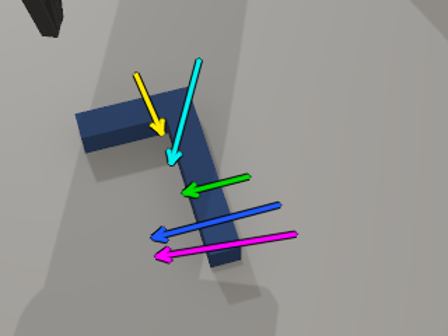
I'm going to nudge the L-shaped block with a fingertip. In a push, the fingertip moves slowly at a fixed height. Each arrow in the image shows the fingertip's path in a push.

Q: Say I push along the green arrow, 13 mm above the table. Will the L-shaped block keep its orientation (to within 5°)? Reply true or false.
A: false
